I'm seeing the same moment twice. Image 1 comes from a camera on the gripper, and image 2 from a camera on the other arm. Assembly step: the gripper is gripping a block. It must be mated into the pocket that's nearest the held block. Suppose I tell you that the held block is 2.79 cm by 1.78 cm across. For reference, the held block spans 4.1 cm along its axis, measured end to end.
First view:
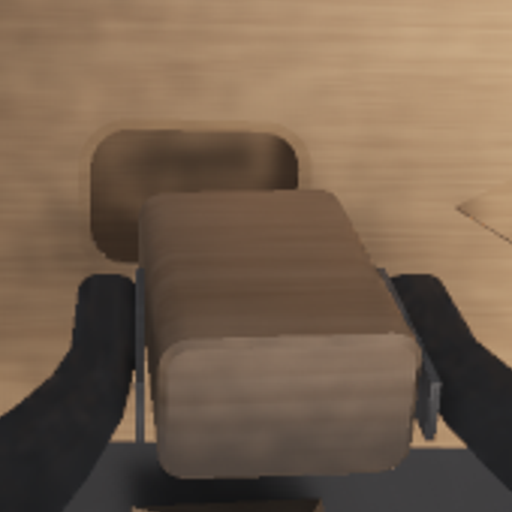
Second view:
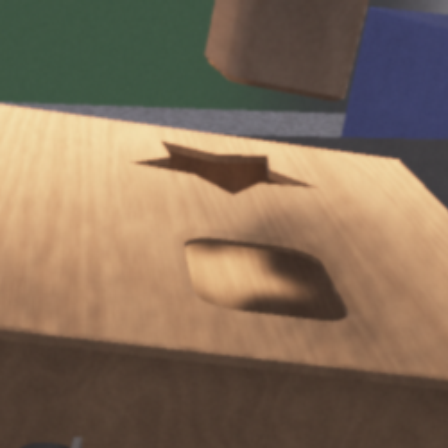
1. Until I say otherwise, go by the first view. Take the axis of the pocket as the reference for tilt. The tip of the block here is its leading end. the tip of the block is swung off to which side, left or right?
left

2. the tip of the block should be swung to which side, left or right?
right

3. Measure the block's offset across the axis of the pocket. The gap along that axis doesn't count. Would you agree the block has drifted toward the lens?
Yes

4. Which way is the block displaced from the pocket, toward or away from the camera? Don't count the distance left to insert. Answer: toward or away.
toward

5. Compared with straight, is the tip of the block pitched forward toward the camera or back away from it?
The tip is pitched forward toward the camera.

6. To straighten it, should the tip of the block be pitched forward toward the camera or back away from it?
The tip should be pitched back away from the camera.

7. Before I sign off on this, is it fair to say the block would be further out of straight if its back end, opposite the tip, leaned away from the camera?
Yes

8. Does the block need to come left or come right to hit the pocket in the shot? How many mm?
Left, 5.5 mm

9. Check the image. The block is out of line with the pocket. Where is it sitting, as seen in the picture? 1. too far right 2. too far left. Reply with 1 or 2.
1
